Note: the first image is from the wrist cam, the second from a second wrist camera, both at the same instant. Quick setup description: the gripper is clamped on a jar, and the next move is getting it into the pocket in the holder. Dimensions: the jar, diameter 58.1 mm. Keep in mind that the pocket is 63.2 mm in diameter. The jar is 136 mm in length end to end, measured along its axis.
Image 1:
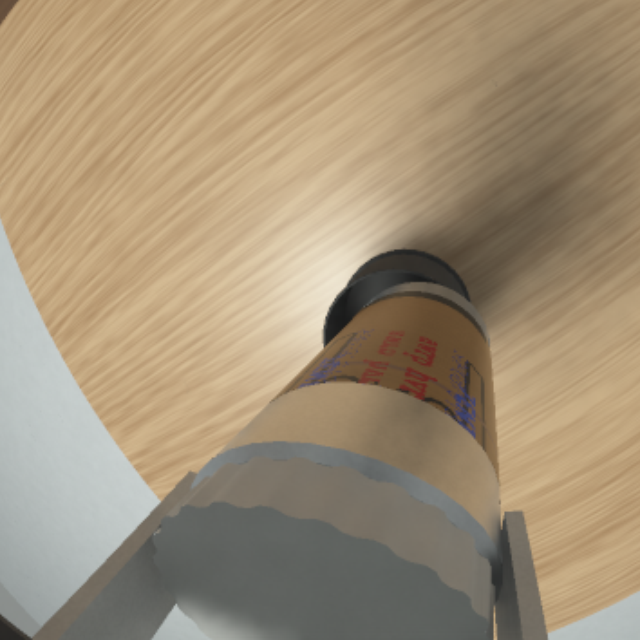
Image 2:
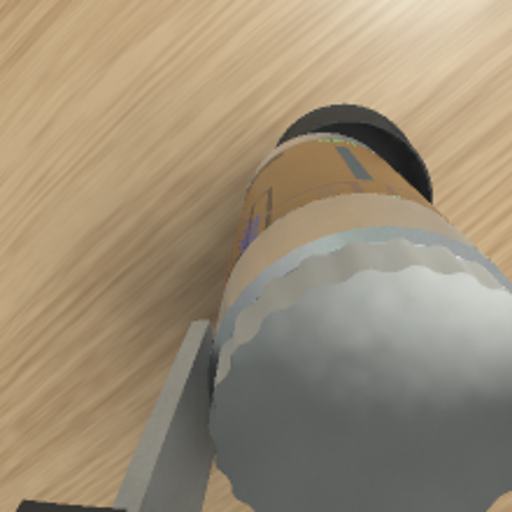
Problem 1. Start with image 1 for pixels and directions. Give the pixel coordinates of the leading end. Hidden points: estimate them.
[420, 347]
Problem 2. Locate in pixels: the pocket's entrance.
[396, 343]
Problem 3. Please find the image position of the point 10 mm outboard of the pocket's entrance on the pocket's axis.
[393, 351]
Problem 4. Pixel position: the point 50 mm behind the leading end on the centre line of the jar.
[400, 401]
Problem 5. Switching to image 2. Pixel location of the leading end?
[321, 209]
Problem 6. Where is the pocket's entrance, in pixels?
[349, 204]
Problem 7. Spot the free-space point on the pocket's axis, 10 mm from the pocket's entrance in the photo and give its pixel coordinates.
[350, 211]
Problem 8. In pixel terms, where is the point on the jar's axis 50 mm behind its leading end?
[335, 252]
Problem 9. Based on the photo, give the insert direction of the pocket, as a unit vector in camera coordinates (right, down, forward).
[-0.06, -0.22, 0.97]
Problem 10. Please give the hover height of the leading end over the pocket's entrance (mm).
3.9 mm
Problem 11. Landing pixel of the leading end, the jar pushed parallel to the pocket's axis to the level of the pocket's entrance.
[321, 206]
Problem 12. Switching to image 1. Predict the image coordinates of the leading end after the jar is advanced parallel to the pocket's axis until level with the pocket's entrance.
[421, 344]
